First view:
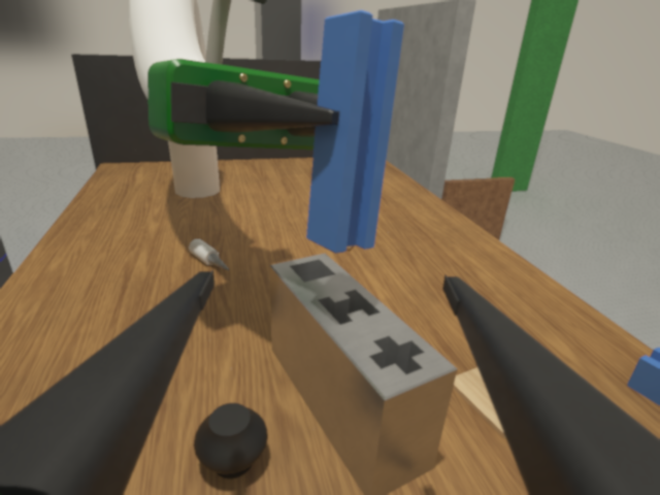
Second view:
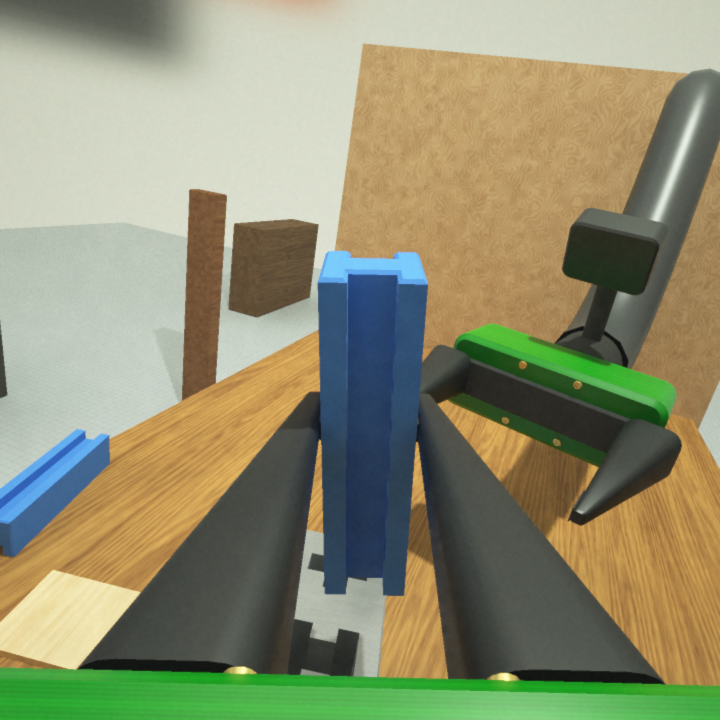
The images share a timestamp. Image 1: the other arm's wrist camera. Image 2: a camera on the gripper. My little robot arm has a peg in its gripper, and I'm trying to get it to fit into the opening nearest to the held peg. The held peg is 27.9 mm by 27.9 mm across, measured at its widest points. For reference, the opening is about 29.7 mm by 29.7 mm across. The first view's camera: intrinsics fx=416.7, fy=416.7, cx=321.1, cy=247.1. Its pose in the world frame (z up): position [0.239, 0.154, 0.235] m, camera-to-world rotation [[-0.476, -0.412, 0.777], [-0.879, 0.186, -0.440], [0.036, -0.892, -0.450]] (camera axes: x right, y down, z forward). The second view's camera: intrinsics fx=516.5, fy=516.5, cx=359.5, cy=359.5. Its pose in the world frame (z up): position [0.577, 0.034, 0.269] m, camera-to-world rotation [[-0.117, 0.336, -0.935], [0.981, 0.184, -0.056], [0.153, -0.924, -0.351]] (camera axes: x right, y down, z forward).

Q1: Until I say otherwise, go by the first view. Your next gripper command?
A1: Tilt the peg's upper end 2.4 deg left and 9.5 deg closer to the camera, pivoting on its tip. Roll it 6.3 deg clockwise, as seen from its upper end. Move the peg 8 mm right and 8 mm farther from the camera. Then push it straight in.
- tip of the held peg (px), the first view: (339, 244)
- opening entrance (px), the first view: (348, 305)
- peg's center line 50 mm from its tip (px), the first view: (349, 155)
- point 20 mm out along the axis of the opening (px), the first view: (350, 279)
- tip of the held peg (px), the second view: (364, 565)
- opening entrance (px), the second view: (319, 655)
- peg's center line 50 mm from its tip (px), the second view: (367, 457)
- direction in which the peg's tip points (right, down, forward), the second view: [-0.01, 0.89, 0.45]
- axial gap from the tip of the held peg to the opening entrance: 48 mm
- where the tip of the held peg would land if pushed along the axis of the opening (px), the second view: (346, 656)
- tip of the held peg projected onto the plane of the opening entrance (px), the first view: (335, 312)

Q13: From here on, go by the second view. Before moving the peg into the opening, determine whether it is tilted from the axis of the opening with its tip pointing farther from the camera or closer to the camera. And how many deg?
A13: farther, 6.6 deg

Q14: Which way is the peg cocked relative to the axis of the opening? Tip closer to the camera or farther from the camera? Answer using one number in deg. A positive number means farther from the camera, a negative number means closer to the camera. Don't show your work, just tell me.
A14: 6.6
